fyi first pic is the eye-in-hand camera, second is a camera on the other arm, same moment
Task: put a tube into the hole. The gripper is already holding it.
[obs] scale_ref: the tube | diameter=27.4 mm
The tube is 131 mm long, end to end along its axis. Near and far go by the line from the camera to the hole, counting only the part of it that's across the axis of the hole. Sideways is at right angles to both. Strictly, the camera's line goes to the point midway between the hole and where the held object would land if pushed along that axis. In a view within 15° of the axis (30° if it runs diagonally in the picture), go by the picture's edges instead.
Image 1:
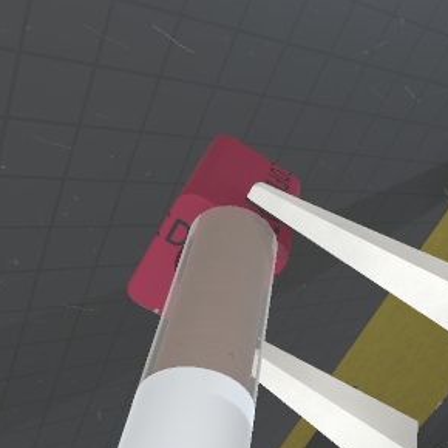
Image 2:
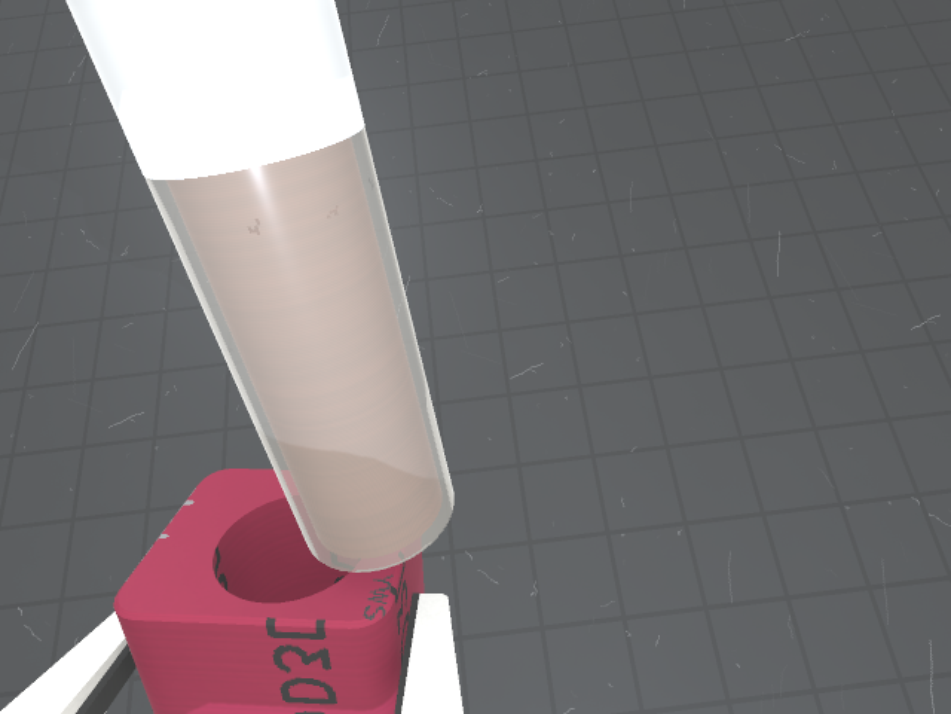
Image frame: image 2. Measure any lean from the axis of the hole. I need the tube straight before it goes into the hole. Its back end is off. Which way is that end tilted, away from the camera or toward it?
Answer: Toward the camera.

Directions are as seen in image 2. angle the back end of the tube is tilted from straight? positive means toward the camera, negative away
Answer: +3°
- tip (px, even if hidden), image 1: [233, 240]
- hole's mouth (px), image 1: [216, 272]
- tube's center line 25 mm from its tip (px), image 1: [221, 293]
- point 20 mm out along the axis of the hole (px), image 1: [205, 304]
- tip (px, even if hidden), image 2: [381, 513]
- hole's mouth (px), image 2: [293, 542]
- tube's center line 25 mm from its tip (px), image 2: [344, 403]
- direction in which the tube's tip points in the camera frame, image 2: [0.16, 0.84, 0.51]
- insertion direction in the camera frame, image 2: [0.01, 0.90, 0.44]
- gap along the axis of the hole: 6.0 mm
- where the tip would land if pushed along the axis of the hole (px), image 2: [383, 539]
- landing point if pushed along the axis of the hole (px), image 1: [236, 232]

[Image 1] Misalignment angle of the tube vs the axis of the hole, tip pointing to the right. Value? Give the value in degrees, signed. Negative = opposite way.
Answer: -4

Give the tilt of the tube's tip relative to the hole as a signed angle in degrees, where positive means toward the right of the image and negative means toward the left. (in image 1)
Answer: -4°
